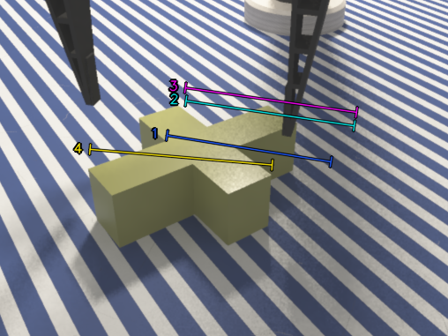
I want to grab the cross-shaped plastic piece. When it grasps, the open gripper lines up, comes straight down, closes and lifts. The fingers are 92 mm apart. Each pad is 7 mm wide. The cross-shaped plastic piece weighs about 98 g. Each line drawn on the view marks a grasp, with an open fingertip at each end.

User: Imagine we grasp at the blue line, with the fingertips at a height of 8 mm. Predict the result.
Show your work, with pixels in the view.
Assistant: Open fingertips: (167, 135) and (330, 161)
Way in: clear.
The fingers overlap it by 21 mm from their tips.
They meet a corner or a slope.
That's too steep for friction to hold.
Answer: It slips out as the fingers close.
